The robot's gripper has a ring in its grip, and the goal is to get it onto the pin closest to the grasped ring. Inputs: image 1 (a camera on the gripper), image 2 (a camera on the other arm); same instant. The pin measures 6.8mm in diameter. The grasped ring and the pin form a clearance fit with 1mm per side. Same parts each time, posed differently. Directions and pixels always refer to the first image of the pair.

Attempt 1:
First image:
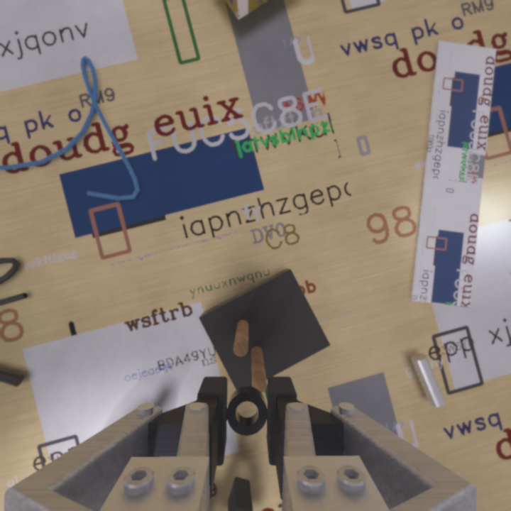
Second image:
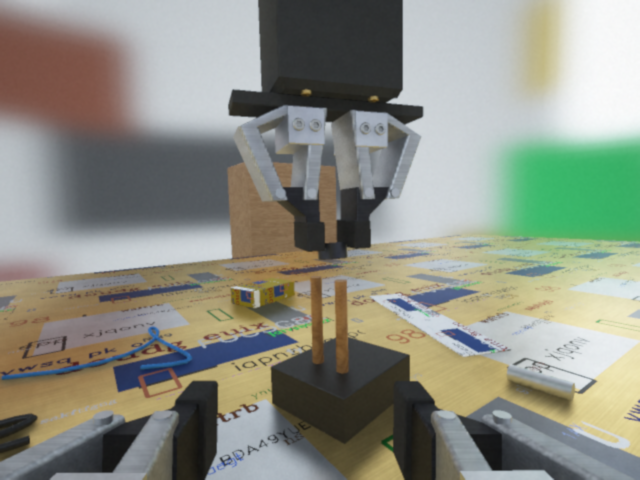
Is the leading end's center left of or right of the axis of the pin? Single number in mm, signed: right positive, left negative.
-5.6

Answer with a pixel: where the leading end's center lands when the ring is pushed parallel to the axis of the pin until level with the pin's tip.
[247, 392]

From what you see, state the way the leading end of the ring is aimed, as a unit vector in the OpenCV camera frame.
[-0.03, 0.15, 0.99]

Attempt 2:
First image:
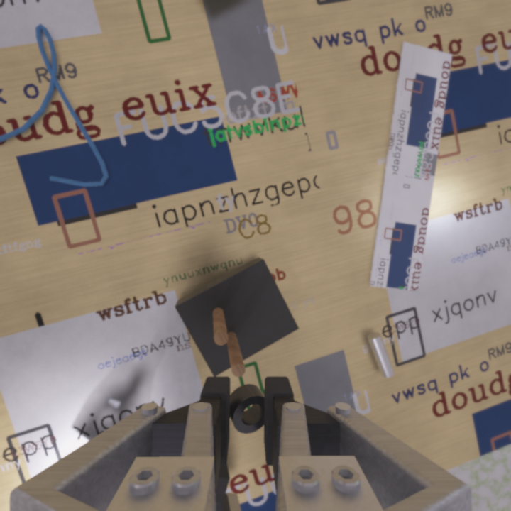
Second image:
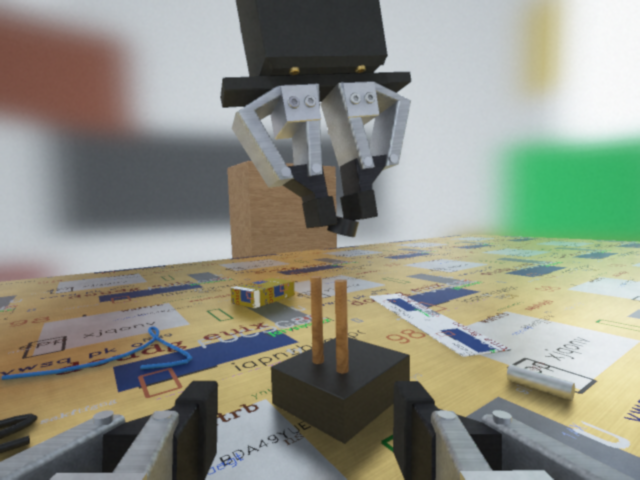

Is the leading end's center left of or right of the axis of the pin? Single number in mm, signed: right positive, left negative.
-0.4

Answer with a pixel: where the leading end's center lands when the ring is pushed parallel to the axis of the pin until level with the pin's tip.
[238, 373]

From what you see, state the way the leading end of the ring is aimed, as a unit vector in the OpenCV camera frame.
[-0.39, -0.17, 0.91]
